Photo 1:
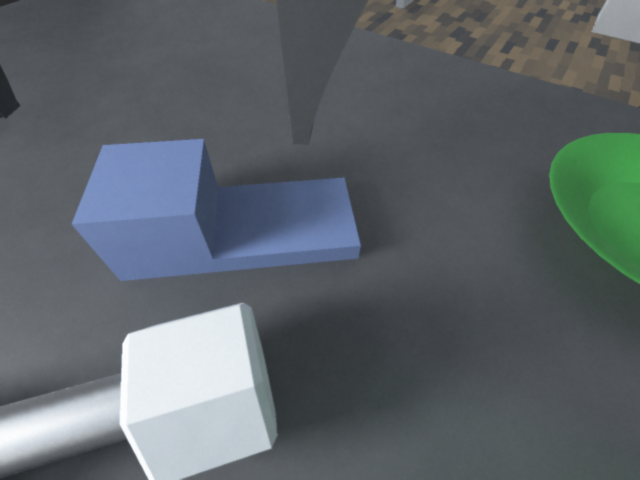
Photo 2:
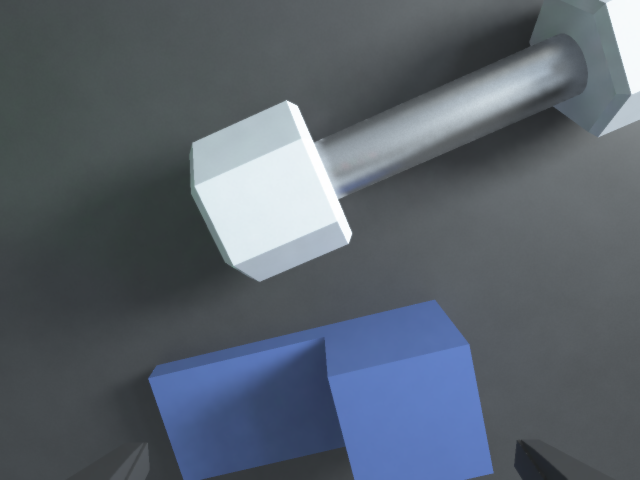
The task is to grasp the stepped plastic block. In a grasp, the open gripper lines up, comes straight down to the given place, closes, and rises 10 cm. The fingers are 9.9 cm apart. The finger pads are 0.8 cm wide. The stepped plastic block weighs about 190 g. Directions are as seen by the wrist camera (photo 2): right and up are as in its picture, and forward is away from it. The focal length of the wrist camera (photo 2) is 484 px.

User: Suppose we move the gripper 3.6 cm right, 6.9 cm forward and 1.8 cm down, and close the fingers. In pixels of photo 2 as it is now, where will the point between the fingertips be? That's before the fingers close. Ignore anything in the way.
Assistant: (417, 425)

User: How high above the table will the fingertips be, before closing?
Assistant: 3.9 cm

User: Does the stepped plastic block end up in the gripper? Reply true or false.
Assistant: true
